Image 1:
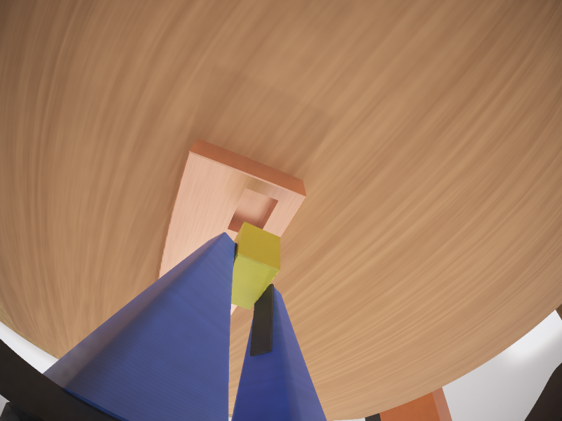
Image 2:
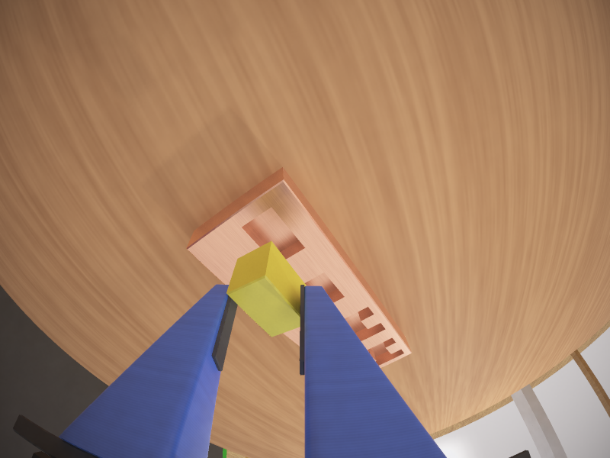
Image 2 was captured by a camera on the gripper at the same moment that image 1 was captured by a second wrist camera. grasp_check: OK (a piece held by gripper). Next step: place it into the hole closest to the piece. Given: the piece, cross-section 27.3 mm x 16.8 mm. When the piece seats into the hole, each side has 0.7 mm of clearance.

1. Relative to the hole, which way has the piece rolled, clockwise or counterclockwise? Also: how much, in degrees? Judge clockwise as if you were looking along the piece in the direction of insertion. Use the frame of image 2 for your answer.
3° clockwise

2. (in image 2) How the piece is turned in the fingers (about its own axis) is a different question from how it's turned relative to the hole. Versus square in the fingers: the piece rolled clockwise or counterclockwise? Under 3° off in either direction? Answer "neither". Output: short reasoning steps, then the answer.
Across its leading end, its midline runs from (258, 280) to (289, 265)
Square in the fingers, that would run from (254, 272) to (292, 273)
So it's rolled about 31° counterclockwise
Answer: counterclockwise

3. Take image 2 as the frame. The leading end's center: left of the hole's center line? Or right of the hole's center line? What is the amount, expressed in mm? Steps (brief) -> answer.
Leading end at (273, 272), hole at (274, 237)
Gap along the axis ≈ 27.8 mm
Pushed straight in, it lands at (273, 236)
Its miss has a component of 0.4 px left
Scale that way ≈ 2.02 px/mm
Offset = 0.4 / 2.02 = 0.2 mm
Answer: 0.2 mm left

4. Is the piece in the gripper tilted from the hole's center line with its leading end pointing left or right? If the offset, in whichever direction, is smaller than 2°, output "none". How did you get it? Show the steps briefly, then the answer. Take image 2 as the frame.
Leading end at (273, 272)
20 mm back along its center line: (268, 307)
If it were straight, that would be at (273, 308)
The difference has a component of 5.1 px left
At about 2.8 px/mm, that's 5.1 / 2.8 = 1.8 mm
Its tail end leans asin(1.8 / 20) = 5° that way, so its leading end points right
Answer: right
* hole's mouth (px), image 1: (251, 215)
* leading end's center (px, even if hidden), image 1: (249, 250)
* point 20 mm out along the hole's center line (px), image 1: (249, 240)
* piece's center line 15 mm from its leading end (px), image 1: (245, 274)
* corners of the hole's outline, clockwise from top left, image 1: (245, 188), (278, 200), (257, 239), (227, 228)
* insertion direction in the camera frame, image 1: [-0.04, -0.57, 0.82]
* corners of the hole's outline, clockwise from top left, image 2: (241, 227), (271, 207), (305, 247), (276, 264)
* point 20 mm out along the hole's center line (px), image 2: (274, 262)
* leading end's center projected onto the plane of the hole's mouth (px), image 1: (252, 214)

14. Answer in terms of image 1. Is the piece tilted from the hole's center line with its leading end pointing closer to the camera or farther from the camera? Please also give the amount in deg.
5° farther

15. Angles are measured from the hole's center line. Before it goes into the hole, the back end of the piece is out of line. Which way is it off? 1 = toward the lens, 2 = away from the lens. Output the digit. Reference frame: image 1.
1
